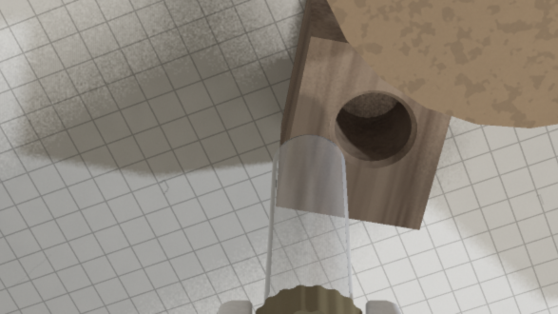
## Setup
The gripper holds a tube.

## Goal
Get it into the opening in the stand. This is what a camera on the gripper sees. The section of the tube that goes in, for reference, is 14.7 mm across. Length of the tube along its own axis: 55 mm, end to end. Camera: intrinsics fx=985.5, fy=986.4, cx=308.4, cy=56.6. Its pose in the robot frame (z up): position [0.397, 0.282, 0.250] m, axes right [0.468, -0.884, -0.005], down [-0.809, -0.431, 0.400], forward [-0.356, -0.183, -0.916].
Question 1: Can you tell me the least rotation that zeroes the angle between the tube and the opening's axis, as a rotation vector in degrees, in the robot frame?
[-1, 2, 0]
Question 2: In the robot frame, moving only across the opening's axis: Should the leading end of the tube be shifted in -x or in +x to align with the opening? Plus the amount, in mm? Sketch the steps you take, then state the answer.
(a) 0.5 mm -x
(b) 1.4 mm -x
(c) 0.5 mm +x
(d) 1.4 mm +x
Move right ≈ 14.4 mm, along [0.52, -0.85, 0.00]
Move away from the camera ≈ 10.4 mm, along [-0.85, -0.52, 0.00]
x: 14.4 × 0.52 + 10.4 × -0.85 = -1.4 mm
=> b
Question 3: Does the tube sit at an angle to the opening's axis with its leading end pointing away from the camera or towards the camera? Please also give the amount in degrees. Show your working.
If it were straight, the tube would be seen about 30° from end-on
It's seen about 32° from end-on
Its tail end leans 32 - 30 = 2° away from the camera, so its leading end points towards the camera
=> towards, 2°
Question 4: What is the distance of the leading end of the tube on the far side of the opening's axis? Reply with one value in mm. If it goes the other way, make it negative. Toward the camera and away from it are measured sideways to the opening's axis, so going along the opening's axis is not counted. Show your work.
Leading end at (308, 163), opening at (373, 130)
Gap along the axis ≈ 32.4 mm
Pushed straight in, it lands at (309, 93)
Its miss has a component of 39.5 px towards the camera
Scale that way ≈ 3.81 px/mm
Offset = 39.5 / 3.81 = 10.4 mm
=> -10.4
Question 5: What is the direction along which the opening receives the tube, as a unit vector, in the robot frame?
[0.00, 0.00, -1.00]
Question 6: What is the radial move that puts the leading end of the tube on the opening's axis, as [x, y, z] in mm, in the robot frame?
[-1.3, -17.7, 0.0]
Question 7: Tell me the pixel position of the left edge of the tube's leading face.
(276, 165)
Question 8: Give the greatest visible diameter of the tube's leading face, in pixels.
65 px
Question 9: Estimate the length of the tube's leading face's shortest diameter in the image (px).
55 px
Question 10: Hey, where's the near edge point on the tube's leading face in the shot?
(306, 135)
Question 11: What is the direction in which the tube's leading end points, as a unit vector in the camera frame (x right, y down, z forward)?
[0.00, -0.44, 0.90]
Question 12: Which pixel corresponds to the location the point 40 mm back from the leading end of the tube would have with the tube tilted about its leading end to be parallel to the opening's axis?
(307, 284)
